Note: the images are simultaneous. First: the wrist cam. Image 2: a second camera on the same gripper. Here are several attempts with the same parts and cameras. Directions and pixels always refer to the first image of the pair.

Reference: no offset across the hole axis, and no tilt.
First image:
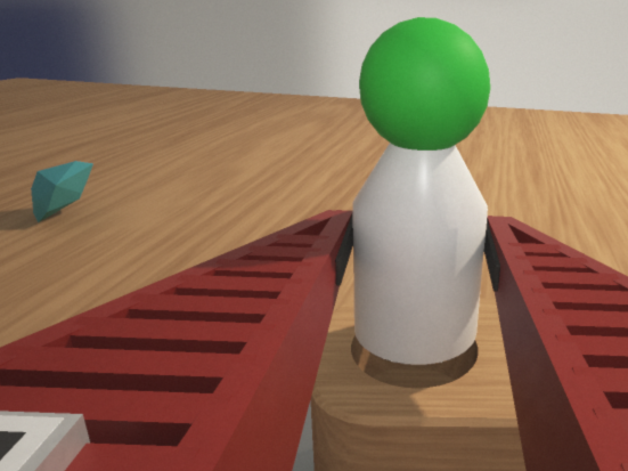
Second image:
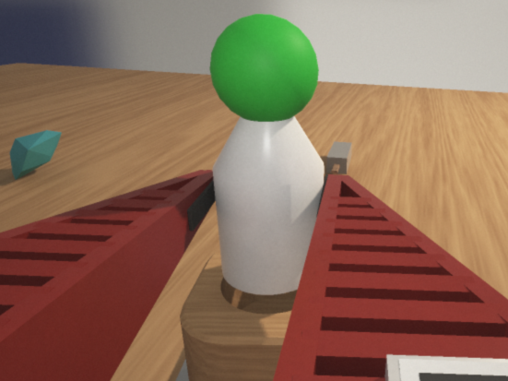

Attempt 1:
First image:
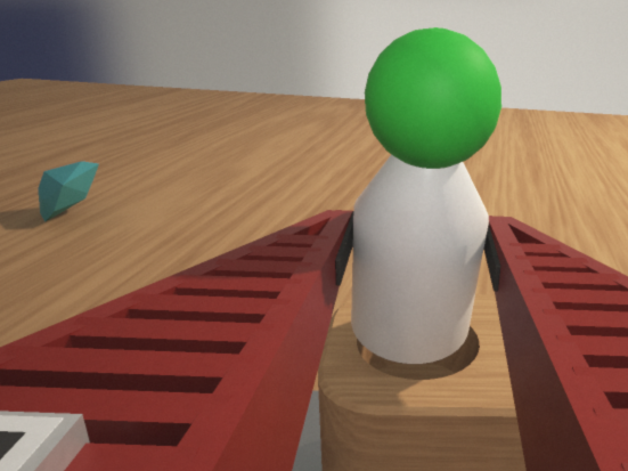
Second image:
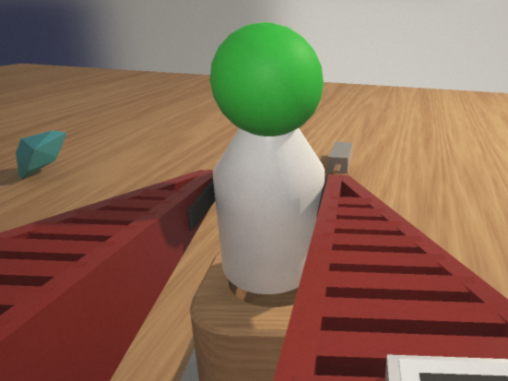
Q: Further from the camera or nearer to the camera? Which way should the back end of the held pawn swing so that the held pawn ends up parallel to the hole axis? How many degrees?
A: 10° further

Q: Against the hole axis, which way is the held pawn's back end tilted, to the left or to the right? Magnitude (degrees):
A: 3° right

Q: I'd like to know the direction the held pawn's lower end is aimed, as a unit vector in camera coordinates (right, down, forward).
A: [-0.09, 0.85, 0.53]

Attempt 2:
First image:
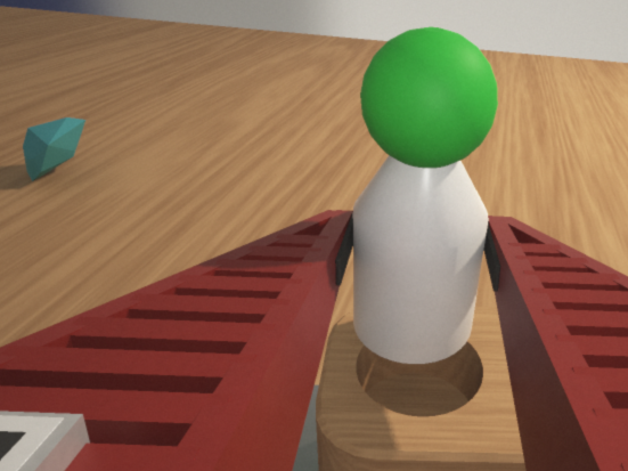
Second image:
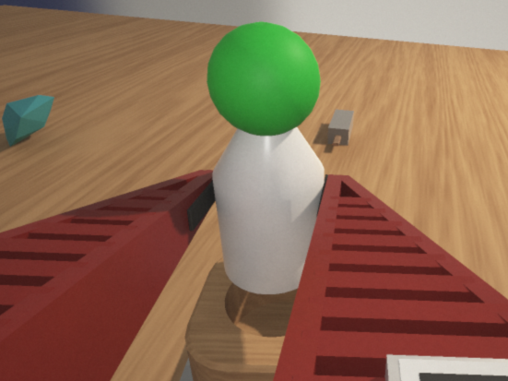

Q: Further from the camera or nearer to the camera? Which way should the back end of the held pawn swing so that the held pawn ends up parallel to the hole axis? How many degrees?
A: 3° further

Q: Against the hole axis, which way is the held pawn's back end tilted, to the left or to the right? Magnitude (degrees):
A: 0°

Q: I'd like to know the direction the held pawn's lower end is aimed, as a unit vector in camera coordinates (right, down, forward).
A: [-0.06, 0.85, 0.52]

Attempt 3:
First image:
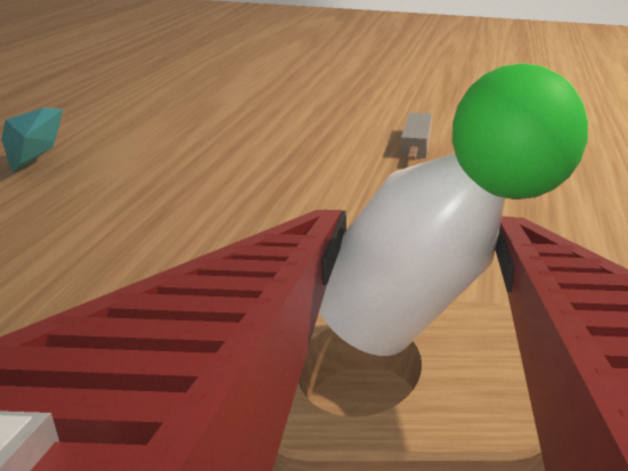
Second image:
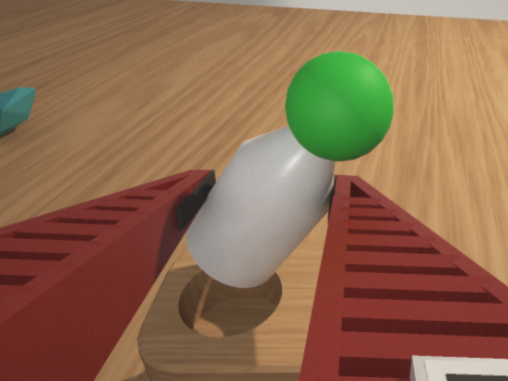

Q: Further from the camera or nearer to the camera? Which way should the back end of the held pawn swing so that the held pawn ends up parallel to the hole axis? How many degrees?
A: 6° further

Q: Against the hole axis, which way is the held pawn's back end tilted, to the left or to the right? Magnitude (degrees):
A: 34° right

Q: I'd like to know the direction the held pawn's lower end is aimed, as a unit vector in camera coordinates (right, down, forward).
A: [-0.59, 0.67, 0.45]
